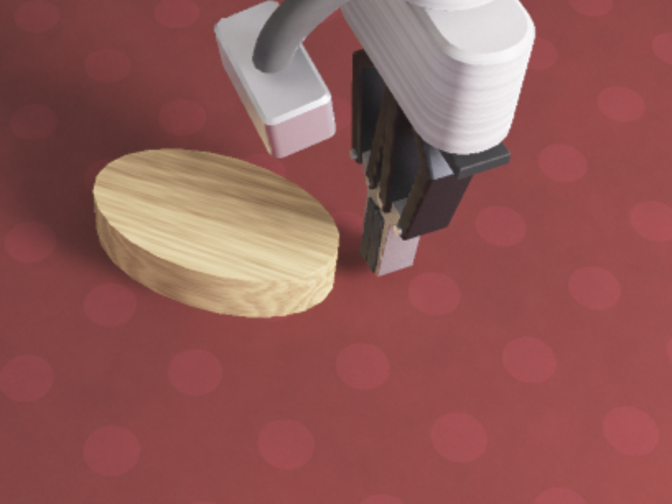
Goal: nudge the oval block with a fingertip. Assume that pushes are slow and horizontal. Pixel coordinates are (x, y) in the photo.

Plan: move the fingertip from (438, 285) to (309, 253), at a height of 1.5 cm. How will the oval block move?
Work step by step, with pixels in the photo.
In the photo, it goes mostly left.
The center of mass is at (214, 231).
The push's line passes through the center of mass.
Pushing left, through the center of mass, slides it with almost no turn.
Answer: It slides along with almost no turn.
